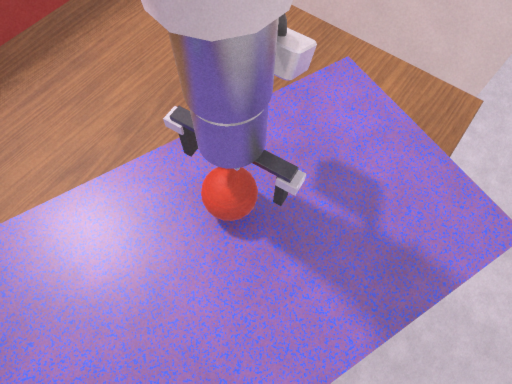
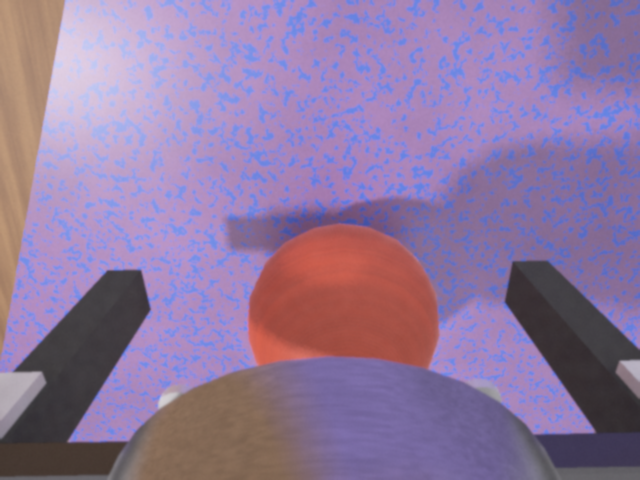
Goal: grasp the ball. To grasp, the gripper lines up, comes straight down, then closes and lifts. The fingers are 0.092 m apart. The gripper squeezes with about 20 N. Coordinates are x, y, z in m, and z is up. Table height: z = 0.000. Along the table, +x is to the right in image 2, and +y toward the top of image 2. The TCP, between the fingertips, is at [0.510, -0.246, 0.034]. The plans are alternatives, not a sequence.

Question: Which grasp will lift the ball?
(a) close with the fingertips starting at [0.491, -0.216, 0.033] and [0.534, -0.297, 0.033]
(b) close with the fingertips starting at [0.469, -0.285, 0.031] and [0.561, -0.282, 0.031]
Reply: (a)
